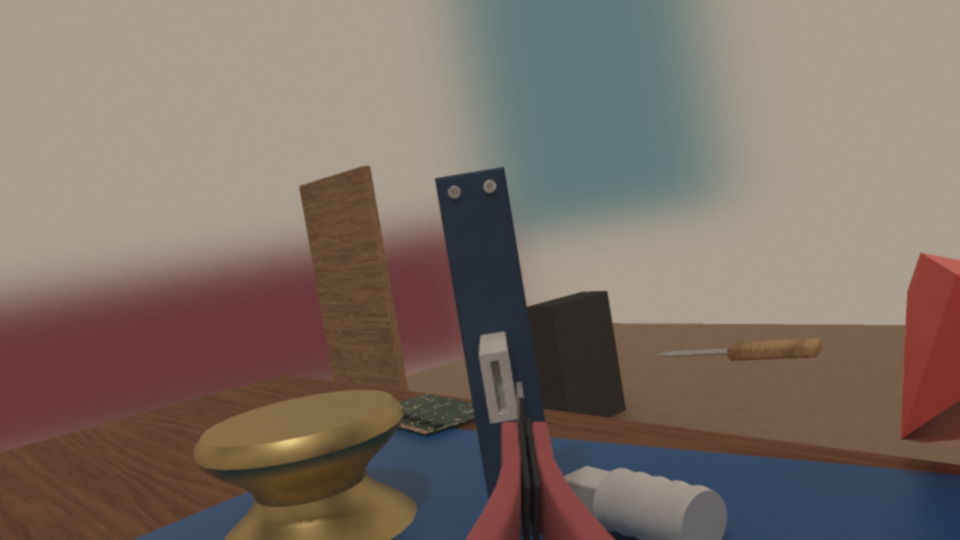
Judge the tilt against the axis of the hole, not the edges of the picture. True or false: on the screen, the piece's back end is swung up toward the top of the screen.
False

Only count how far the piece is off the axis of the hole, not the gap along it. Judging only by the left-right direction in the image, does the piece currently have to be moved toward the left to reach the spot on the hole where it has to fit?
Yes

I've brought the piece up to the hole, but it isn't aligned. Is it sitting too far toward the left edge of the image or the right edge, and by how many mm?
The right edge, 4.7 mm

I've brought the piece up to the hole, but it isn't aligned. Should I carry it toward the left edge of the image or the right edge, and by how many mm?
The left edge, 4.7 mm

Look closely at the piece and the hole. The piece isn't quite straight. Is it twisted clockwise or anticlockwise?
clockwise

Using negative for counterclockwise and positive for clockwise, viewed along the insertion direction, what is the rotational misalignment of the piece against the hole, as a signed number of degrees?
+9.4°
